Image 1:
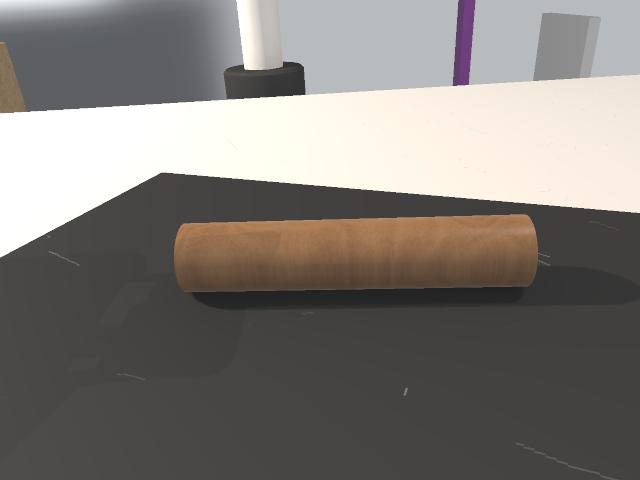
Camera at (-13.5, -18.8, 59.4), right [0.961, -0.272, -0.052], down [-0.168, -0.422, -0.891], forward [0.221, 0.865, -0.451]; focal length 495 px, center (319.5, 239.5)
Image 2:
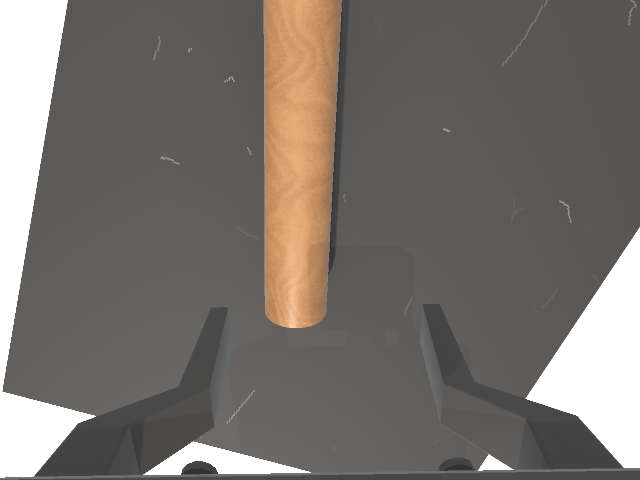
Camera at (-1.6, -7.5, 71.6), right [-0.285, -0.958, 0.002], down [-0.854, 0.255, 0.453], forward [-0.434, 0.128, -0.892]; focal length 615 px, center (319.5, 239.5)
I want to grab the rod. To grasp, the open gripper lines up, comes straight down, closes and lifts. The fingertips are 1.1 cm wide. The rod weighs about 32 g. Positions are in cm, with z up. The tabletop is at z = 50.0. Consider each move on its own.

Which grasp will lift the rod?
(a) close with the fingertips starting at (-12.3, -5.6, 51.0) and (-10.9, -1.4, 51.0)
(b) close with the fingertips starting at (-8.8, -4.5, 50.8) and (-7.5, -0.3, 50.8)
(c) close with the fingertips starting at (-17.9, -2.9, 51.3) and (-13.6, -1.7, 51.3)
(a)

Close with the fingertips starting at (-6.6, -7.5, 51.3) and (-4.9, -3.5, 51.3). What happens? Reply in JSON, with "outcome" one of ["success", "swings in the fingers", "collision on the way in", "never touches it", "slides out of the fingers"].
{"outcome": "success"}

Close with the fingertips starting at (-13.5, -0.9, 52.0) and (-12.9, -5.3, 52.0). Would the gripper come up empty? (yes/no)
yes

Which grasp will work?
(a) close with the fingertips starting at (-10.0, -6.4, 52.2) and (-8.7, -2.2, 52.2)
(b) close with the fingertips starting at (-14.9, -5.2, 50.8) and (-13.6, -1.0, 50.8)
(b)

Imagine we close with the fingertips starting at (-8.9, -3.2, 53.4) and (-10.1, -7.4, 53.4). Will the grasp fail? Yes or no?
Yes

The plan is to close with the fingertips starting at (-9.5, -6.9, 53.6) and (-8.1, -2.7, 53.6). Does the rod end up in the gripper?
No
